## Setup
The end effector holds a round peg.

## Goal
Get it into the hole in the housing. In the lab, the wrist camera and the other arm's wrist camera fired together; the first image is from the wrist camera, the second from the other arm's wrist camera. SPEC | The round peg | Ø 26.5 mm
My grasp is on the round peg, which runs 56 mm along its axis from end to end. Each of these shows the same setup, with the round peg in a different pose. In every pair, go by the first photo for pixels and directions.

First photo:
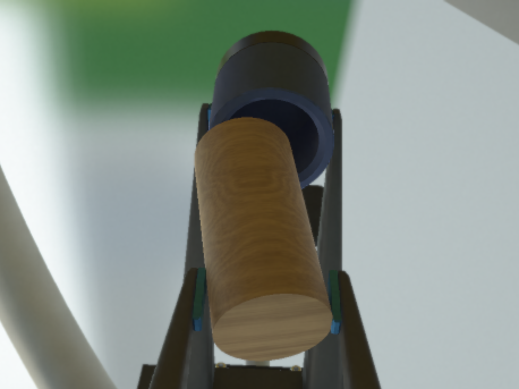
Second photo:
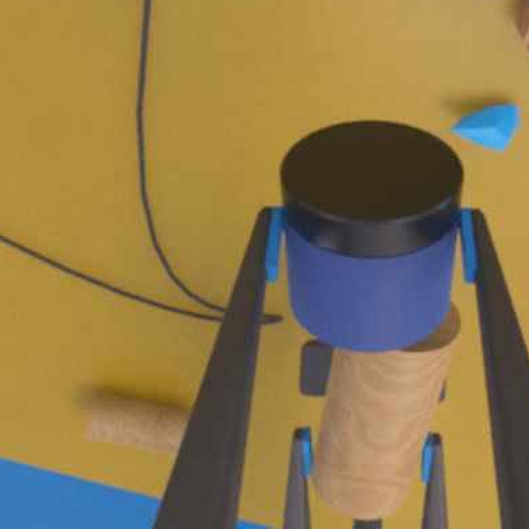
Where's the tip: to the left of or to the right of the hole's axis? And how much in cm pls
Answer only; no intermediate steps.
Left, 0.74 cm

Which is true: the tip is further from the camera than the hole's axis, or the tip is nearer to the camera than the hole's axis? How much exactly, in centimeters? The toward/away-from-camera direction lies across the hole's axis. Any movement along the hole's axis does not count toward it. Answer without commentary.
Further, 0.05 cm
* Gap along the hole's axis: 0.49 cm

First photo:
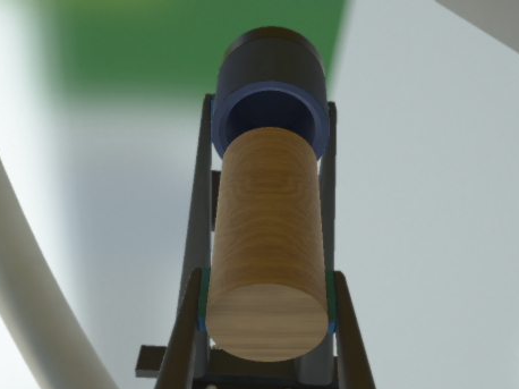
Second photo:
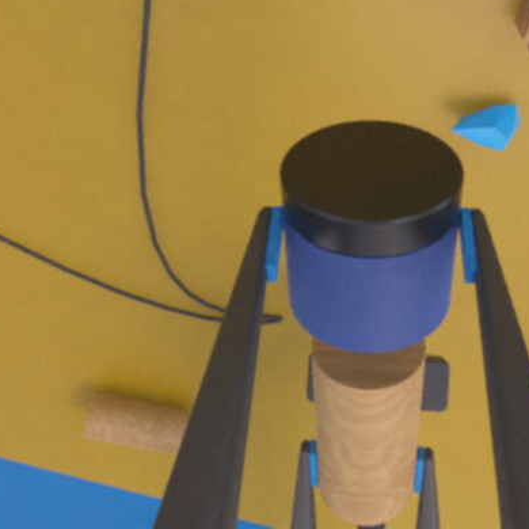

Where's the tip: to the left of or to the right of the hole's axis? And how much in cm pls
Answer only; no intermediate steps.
0.00 cm

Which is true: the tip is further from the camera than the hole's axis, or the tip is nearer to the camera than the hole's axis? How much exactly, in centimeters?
0.00 cm
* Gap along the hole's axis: 1.65 cm

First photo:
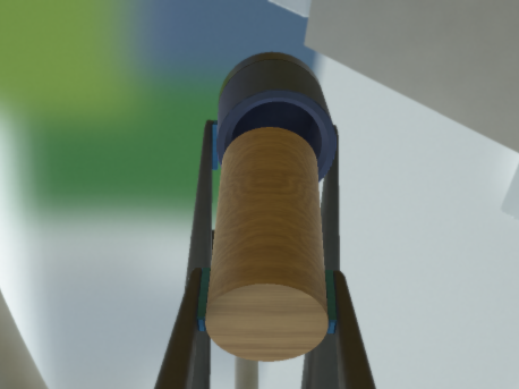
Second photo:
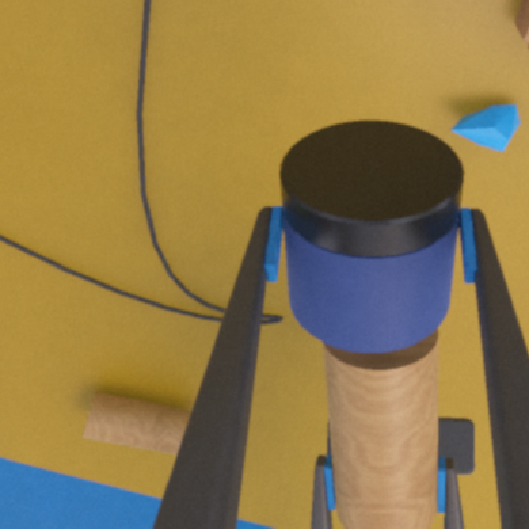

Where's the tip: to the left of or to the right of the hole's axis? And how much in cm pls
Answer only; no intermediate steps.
Left, 0.27 cm

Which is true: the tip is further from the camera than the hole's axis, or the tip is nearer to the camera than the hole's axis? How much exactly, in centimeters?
Further, 0.02 cm
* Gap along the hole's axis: 1.16 cm

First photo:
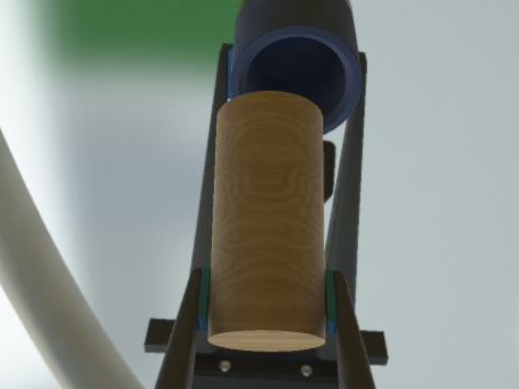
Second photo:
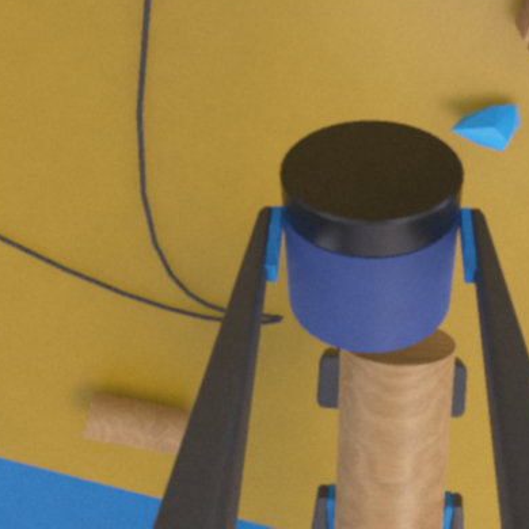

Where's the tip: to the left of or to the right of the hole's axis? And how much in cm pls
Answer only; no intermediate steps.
Left, 0.67 cm

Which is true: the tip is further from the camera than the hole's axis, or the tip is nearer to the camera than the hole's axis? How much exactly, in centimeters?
Nearer, 0.02 cm
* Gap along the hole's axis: 1.48 cm

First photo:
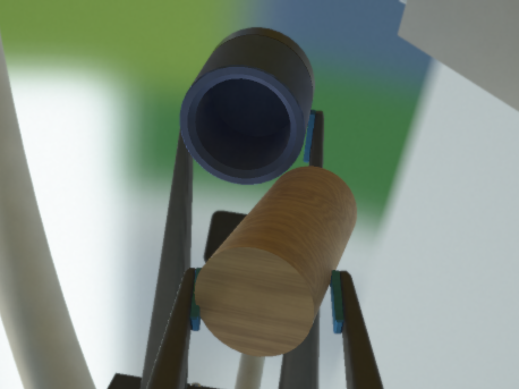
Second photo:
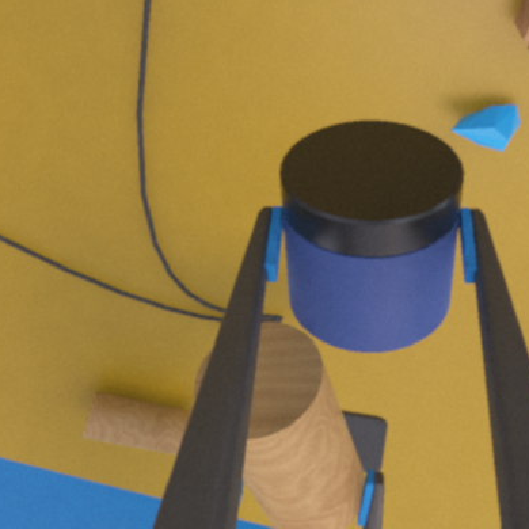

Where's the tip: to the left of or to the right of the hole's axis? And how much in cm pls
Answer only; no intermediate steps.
Right, 2.50 cm

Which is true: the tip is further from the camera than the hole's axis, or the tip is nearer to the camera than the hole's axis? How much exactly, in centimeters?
Further, 1.68 cm
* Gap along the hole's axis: 0.42 cm

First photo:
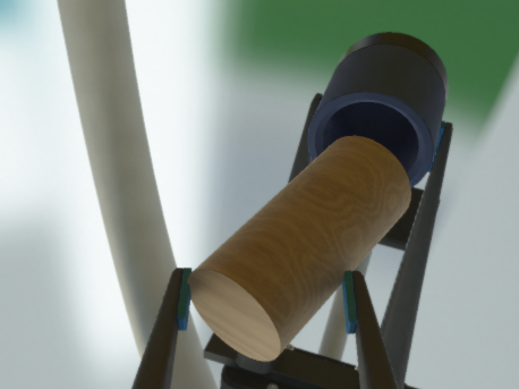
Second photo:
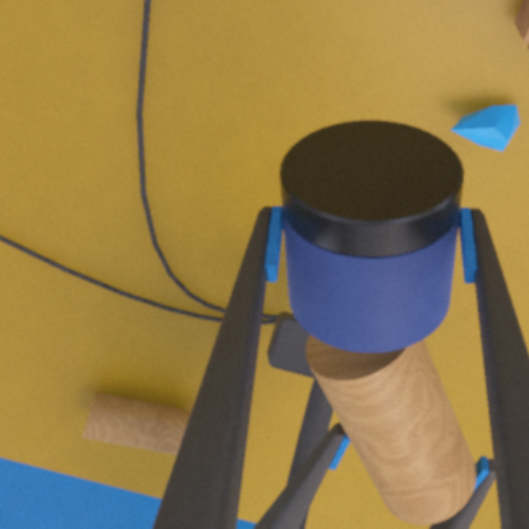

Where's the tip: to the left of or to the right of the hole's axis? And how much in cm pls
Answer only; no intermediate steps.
Right, 0.21 cm

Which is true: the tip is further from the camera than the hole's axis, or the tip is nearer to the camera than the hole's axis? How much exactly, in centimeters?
Further, 0.09 cm
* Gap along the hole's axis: 1.22 cm
